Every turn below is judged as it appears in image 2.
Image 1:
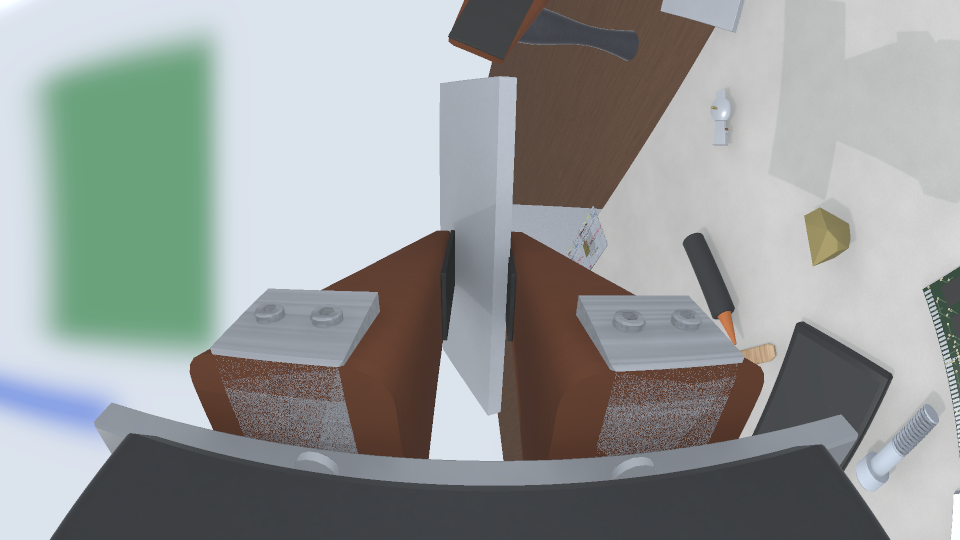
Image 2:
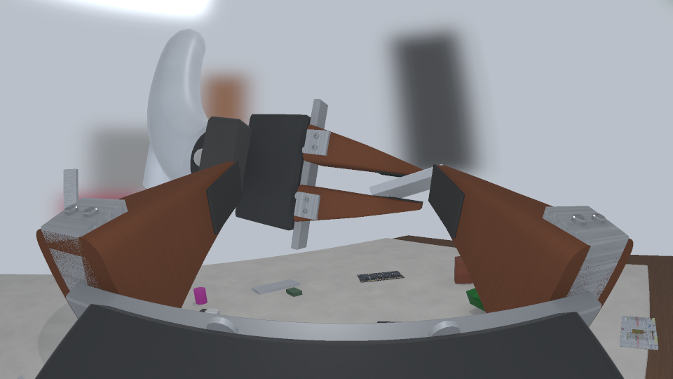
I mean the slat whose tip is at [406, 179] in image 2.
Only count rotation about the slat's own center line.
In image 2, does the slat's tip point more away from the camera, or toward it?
Toward
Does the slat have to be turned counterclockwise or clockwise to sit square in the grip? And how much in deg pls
Clockwise, 25°
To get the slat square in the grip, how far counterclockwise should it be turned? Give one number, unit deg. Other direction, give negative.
-25
